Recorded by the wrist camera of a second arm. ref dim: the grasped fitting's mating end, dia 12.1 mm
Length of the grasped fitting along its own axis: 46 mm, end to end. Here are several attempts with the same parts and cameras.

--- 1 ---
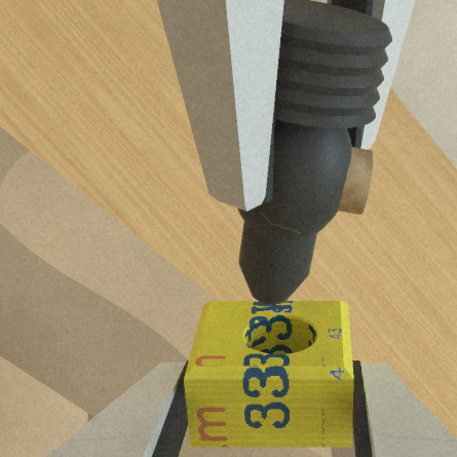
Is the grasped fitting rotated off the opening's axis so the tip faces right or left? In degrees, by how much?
9.8° left
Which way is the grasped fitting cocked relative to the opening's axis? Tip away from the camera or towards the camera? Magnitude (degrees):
2.2° away
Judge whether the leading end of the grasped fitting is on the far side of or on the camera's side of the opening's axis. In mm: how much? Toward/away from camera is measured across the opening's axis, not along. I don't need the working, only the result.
2.2 mm to the camera's side
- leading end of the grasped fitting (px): (269, 294)
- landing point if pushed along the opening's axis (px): (271, 340)

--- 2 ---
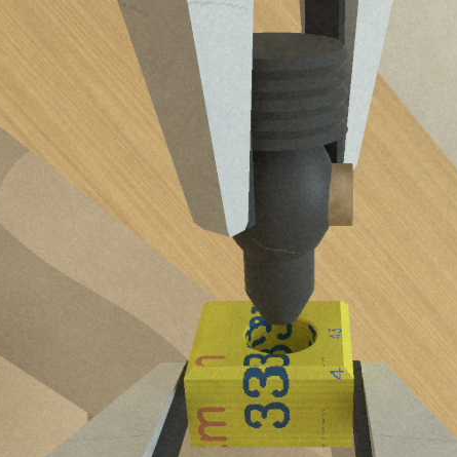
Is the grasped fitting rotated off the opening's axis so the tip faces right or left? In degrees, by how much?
0.0°
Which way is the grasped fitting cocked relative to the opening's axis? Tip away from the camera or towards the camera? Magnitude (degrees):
0.0°
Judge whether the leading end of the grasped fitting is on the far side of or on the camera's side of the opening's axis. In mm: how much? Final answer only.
0.0 mm
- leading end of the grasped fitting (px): (280, 316)
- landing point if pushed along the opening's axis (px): (280, 333)

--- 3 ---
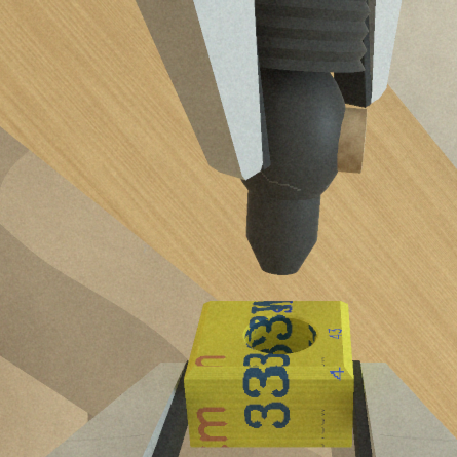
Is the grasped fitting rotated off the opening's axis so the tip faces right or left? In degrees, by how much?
4.7° left
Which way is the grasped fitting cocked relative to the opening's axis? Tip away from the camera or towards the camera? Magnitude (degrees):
7.0° towards
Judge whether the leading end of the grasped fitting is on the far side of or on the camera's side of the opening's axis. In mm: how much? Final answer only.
0.1 mm to the camera's side
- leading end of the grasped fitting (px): (279, 268)
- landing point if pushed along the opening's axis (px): (281, 334)

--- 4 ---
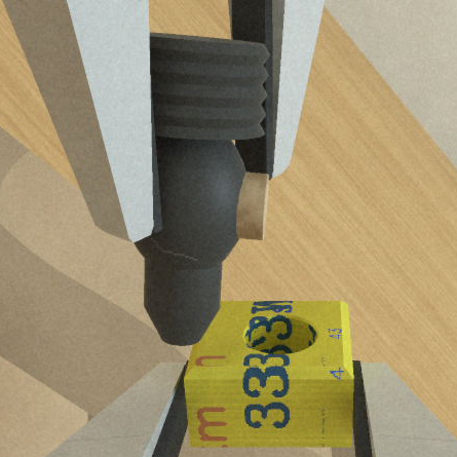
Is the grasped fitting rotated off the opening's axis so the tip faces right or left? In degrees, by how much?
6.2° left
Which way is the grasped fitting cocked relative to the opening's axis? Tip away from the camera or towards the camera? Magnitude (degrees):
8.4° towards
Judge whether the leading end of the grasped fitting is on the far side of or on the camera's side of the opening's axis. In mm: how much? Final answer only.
9.6 mm to the camera's side
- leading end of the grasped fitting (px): (181, 338)
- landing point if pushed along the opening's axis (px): (184, 369)

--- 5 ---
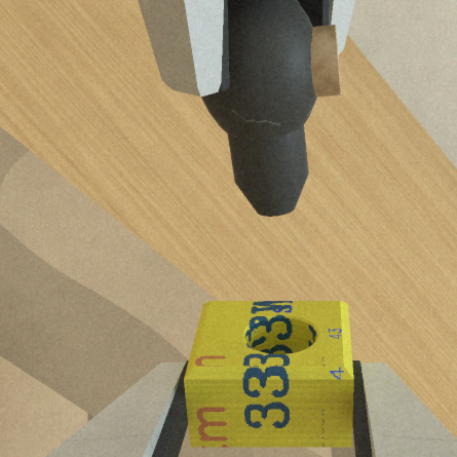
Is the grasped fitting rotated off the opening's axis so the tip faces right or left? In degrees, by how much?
5.4° right
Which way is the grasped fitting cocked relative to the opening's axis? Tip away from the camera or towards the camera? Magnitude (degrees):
2.1° towards
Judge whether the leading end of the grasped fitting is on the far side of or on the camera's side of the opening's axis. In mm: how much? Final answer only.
0.0 mm
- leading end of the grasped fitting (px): (275, 209)
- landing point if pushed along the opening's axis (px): (279, 333)
